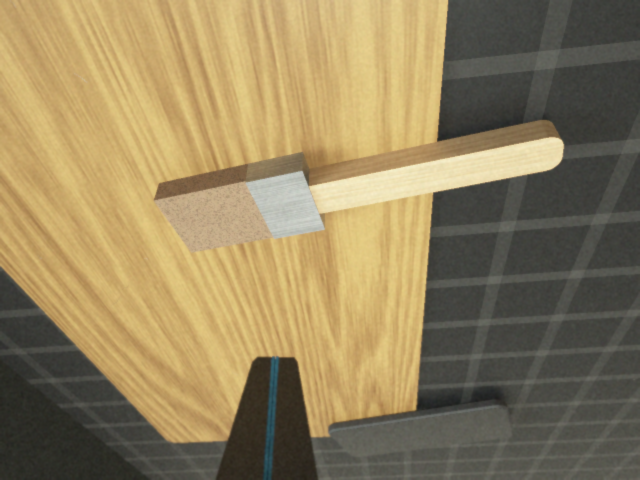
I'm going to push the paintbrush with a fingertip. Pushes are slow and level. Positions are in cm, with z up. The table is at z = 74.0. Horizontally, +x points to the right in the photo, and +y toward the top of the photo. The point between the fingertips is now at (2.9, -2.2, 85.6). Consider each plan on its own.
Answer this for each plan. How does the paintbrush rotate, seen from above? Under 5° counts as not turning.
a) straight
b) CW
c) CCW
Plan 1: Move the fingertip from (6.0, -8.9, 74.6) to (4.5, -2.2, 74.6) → c
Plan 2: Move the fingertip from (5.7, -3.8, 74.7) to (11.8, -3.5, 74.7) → a
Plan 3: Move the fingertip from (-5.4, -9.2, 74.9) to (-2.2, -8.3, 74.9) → a
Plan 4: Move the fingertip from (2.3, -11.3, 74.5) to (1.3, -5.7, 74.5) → b
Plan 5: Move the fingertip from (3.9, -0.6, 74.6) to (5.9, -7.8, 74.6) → b
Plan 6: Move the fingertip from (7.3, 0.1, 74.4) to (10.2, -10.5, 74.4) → b
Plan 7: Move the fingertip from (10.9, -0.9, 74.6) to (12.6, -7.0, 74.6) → b
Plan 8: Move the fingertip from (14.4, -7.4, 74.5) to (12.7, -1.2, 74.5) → c
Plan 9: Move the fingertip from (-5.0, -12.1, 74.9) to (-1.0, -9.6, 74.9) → a
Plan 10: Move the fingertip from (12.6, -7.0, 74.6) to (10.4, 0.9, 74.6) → c
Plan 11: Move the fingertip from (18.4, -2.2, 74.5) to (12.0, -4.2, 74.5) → a
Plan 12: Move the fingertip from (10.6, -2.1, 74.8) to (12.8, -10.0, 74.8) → b
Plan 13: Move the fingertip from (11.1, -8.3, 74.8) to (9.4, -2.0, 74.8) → c
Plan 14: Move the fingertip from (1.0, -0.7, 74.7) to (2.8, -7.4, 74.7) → c
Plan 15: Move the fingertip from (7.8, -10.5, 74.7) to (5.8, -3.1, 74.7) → c
